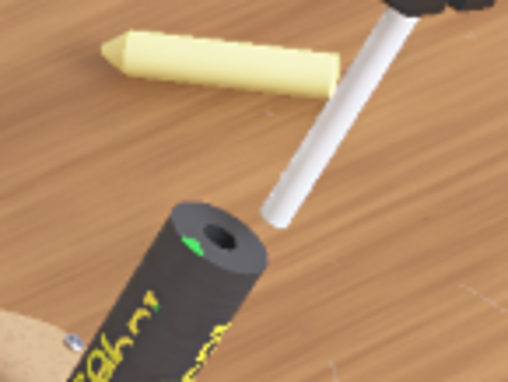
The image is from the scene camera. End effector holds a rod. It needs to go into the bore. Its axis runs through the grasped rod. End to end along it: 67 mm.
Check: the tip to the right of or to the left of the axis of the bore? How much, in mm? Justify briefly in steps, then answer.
Tip at (273, 217), bore at (220, 237)
Gap along the axis ≈ 6.0 mm
Pushed straight in, it lands at (256, 245)
Its miss has a component of 34.4 px to the right
Scale that way ≈ 6.09 px/mm
Offset = 34.4 / 6.09 = 5.6 mm
=> 5.6 mm right

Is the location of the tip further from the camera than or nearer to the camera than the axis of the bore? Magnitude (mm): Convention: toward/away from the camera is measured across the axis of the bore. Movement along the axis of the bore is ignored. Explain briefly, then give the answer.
Tip at (273, 217), bore at (220, 237)
Gap along the axis ≈ 6.0 mm
Pushed straight in, it lands at (256, 245)
Its miss has a component of 12.6 px further from the camera
Scale that way ≈ 2.83 px/mm
Offset = 12.6 / 2.83 = 4.5 mm
=> 4.5 mm further

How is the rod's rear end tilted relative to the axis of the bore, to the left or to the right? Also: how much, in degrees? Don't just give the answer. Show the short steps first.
Tip at (273, 217)
30 mm back along its center line: (363, 75)
If it were straight, that would be at (364, 76)
The difference has a component of 1.2 px to the left
At about 6.27 px/mm, that's 1.2 / 6.27 = 0.2 mm
Its rear end leans asin(0.2 / 30) = 0° that way
=> 0°
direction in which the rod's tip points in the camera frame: [-0.47, 0.72, 0.52]
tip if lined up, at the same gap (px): (237, 209)
